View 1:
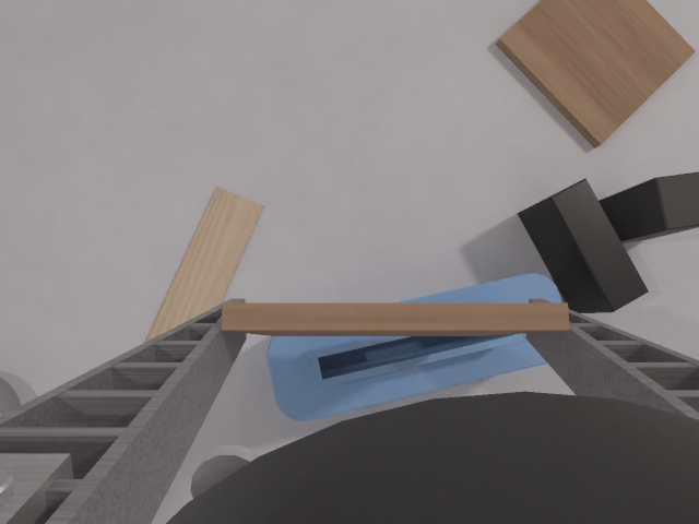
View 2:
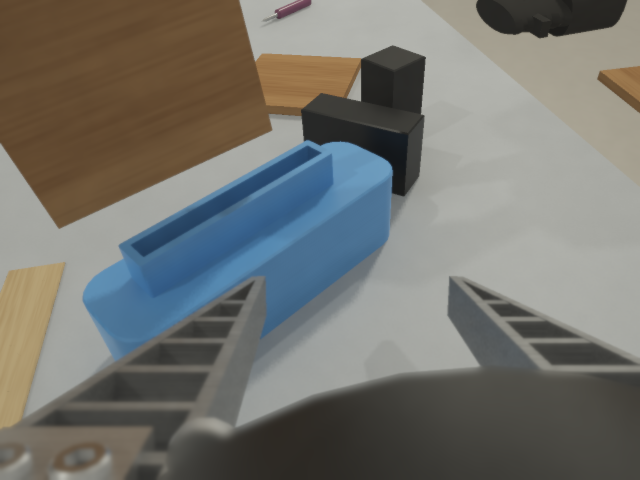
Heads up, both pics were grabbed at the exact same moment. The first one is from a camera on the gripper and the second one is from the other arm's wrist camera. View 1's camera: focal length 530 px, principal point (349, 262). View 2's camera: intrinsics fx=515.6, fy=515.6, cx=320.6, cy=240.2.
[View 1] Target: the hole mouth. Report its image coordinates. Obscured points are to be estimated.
(418, 346)
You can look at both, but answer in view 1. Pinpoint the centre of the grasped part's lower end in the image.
(376, 327)
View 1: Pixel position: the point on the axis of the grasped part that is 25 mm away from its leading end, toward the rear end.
(381, 325)
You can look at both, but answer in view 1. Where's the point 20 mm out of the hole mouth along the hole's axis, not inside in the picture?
(432, 348)
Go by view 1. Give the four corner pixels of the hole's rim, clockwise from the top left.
(317, 357), (509, 314), (514, 334), (322, 379)
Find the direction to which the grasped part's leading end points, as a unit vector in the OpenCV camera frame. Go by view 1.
[0.00, 0.15, 0.99]
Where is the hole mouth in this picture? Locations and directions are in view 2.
(235, 194)
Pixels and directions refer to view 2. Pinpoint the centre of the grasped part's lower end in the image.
(170, 172)
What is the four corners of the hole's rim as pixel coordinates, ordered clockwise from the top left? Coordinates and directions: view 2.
(129, 244), (307, 145), (322, 152), (143, 257)
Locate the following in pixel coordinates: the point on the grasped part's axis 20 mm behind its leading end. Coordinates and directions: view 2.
(144, 115)
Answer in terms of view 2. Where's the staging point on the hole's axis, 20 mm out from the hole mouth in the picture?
(224, 141)
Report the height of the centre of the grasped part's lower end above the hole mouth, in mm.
12 mm
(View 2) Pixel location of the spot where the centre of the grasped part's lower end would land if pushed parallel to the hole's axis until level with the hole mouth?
(179, 203)
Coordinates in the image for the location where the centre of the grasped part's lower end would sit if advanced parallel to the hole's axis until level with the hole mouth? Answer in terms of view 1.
(371, 327)
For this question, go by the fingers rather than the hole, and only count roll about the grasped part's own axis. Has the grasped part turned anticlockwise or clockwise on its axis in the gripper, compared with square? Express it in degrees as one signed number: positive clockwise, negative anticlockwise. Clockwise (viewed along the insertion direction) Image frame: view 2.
0
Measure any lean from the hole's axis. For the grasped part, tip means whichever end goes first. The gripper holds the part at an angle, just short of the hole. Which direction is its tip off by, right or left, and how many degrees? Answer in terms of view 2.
Right, 6 degrees
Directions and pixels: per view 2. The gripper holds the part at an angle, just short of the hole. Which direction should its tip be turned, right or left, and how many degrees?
Left, 6 degrees
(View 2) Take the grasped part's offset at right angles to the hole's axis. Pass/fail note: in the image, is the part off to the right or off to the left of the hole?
Off to the left
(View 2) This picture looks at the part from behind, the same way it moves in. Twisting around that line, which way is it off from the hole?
Clockwise.
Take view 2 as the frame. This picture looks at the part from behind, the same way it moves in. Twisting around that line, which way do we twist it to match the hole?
Counterclockwise.
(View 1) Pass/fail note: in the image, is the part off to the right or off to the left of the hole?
Off to the left
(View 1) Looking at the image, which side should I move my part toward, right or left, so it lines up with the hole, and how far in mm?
Right, 17 mm
